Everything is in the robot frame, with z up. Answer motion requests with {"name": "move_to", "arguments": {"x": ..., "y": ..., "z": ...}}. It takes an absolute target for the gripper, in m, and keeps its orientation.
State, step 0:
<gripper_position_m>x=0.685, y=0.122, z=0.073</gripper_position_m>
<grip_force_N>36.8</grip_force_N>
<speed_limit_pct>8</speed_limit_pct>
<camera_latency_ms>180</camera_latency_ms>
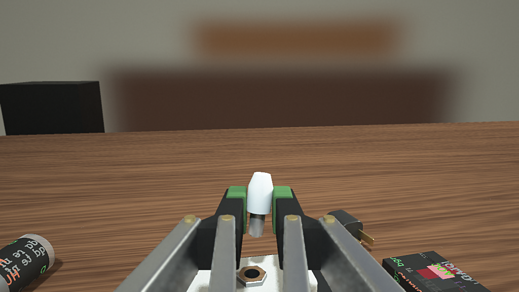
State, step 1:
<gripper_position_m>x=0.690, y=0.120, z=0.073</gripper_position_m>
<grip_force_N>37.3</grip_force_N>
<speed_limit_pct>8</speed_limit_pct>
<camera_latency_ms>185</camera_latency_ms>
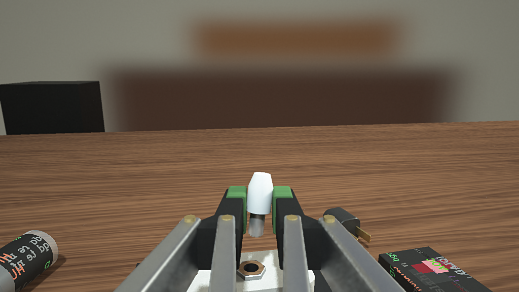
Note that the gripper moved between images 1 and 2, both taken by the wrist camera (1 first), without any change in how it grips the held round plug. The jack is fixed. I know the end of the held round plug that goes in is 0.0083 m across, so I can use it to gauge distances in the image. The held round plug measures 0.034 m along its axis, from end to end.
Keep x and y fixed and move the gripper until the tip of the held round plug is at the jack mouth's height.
{"name": "move_to", "arguments": {"x": 0.690, "y": 0.120, "z": 0.052}}
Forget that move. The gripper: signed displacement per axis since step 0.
x=0.005, y=-0.002, z=0.000
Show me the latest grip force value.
37.3 N
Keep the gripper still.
{"name": "move_to", "arguments": {"x": 0.690, "y": 0.120, "z": 0.073}}
